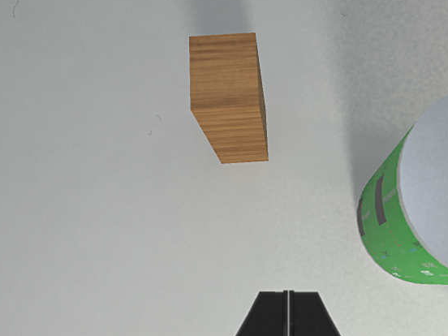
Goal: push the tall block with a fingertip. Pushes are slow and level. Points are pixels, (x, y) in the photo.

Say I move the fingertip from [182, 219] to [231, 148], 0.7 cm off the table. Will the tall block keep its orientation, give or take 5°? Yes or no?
Yes
